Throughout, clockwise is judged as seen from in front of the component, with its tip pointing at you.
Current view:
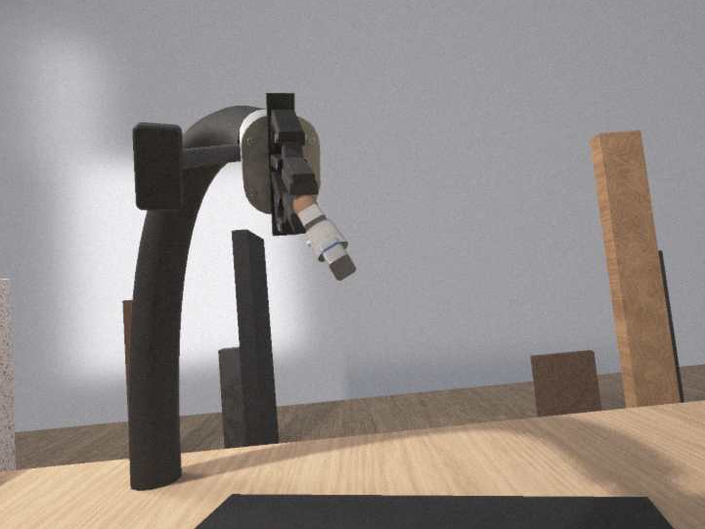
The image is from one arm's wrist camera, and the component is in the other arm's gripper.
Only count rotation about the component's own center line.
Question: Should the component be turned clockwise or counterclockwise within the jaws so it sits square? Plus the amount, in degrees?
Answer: Clockwise, 29°
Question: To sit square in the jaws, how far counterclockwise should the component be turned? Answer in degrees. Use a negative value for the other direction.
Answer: -29
